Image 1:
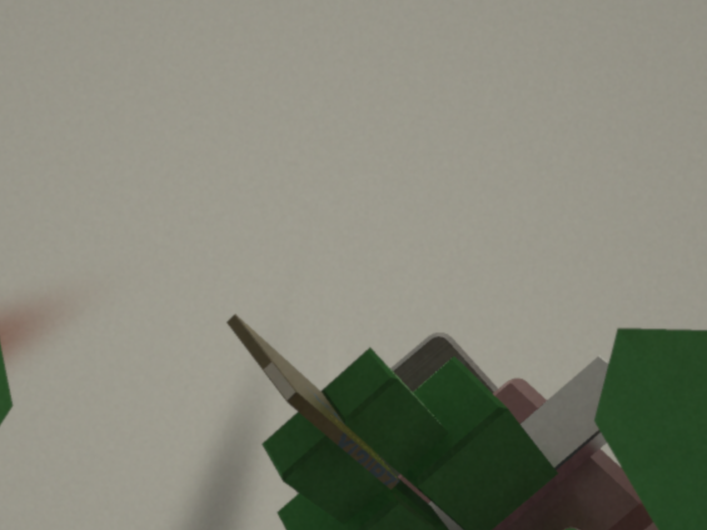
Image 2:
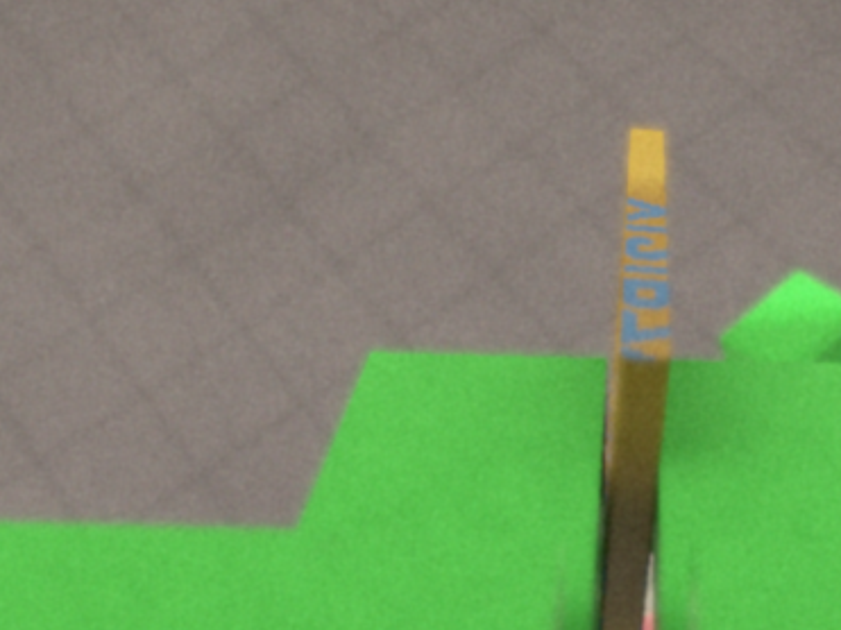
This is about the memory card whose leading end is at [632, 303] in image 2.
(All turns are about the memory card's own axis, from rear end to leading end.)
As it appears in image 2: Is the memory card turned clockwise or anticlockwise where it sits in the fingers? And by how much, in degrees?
Clockwise, 3°
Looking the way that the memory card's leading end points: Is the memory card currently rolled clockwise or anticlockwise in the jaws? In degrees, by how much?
Clockwise, 3°
